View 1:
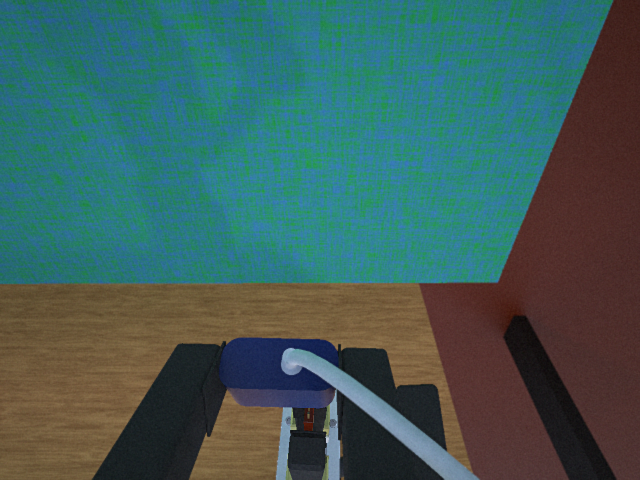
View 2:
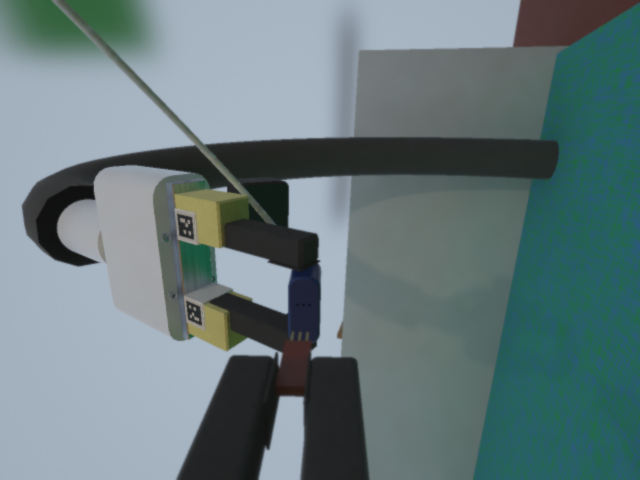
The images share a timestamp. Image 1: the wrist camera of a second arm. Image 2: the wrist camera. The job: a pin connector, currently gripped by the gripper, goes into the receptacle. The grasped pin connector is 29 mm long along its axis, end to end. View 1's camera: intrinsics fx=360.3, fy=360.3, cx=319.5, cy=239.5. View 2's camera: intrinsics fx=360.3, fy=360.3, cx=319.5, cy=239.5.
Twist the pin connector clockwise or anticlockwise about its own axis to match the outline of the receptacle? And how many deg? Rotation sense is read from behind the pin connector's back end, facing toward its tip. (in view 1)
clockwise, 1°
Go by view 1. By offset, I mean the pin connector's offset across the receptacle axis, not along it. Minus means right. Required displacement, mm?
4 mm
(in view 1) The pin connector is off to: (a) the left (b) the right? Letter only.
b
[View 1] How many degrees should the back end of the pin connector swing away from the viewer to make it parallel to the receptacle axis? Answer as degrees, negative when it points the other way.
1
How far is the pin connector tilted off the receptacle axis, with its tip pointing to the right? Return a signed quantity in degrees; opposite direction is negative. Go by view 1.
1
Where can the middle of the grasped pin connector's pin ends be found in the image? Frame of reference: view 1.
(308, 405)
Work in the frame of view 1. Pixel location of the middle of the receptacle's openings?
(295, 385)
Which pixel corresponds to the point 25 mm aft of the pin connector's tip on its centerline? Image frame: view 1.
(309, 421)
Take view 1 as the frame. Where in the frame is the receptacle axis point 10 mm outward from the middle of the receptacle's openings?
(296, 393)
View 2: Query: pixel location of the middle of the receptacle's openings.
(303, 305)
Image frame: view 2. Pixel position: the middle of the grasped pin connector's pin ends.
(300, 332)
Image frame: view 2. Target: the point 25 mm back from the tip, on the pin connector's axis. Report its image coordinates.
(292, 382)
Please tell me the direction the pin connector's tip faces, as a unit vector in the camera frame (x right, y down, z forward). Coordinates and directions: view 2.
[0.03, -0.31, 0.95]
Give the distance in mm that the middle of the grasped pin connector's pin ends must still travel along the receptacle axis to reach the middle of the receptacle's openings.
27 mm
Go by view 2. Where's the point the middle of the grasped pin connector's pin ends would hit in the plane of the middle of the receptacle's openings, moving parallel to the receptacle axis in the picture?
(304, 296)
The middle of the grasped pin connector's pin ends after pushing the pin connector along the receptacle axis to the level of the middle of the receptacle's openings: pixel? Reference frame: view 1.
(307, 384)
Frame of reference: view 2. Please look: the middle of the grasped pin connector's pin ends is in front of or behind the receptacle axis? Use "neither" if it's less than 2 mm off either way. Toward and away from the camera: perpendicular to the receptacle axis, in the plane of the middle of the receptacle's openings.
in front
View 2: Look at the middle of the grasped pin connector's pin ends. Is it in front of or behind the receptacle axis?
in front
